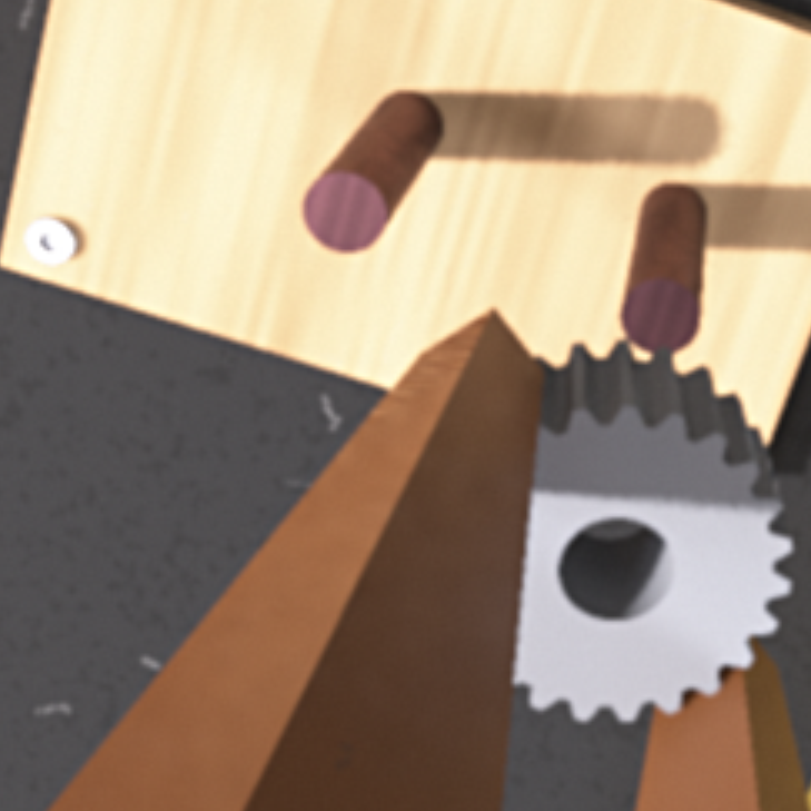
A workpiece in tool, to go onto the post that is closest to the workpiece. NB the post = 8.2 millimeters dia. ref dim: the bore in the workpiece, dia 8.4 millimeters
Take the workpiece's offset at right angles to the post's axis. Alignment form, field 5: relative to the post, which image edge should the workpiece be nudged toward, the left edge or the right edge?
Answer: Right edge
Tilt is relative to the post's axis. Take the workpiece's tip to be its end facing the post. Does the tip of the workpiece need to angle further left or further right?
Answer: Further right
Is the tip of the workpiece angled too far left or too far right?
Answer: Too far left
